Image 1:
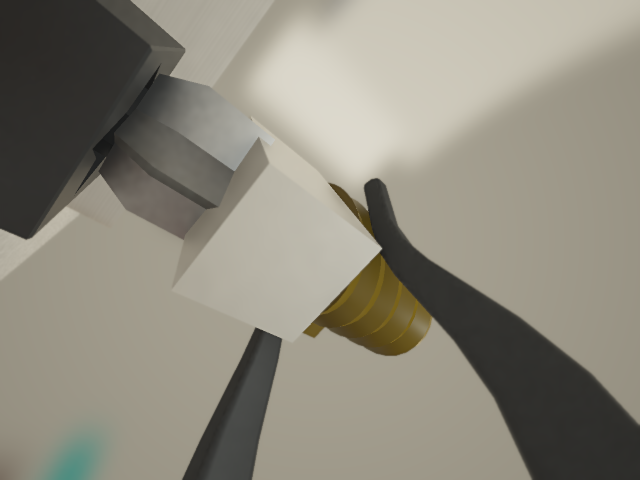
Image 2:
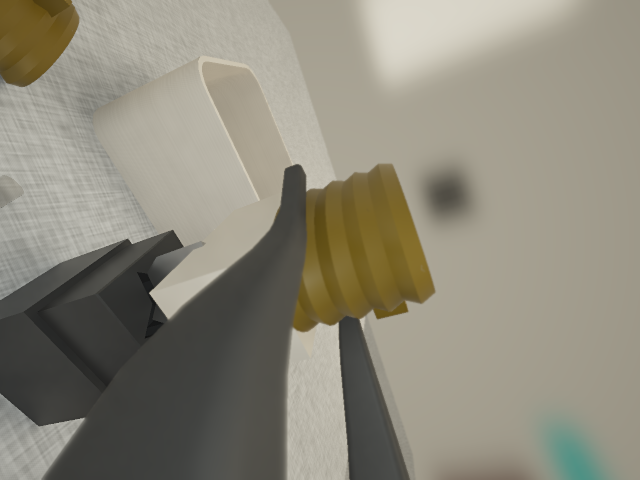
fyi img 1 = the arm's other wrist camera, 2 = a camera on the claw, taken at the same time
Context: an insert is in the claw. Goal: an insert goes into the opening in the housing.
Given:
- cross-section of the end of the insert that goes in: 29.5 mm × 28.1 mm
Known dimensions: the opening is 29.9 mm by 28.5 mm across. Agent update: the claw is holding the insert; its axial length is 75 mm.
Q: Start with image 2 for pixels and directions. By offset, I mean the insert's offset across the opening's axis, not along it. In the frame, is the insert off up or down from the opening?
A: up
